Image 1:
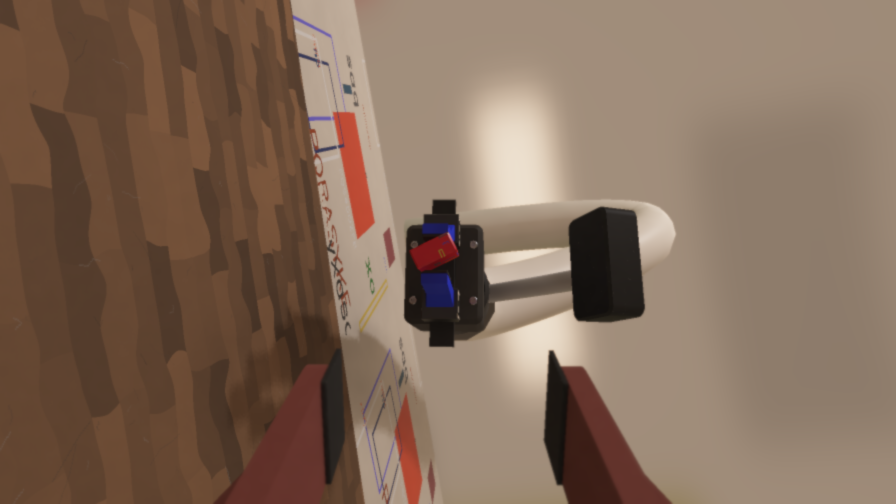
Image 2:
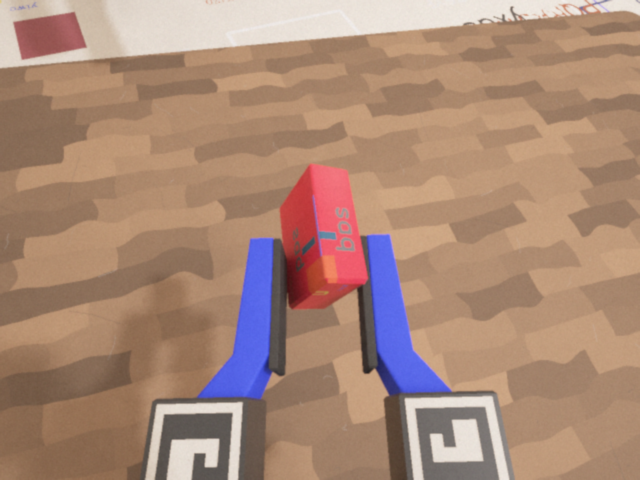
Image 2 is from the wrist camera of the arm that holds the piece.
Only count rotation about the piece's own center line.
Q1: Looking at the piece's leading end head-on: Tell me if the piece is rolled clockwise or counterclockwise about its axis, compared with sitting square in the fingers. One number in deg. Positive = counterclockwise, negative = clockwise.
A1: 27
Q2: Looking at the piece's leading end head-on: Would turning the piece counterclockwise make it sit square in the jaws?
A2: no
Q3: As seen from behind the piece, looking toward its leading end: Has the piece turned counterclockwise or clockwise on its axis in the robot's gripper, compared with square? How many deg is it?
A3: clockwise, 27°
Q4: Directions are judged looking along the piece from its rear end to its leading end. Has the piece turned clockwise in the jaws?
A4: yes
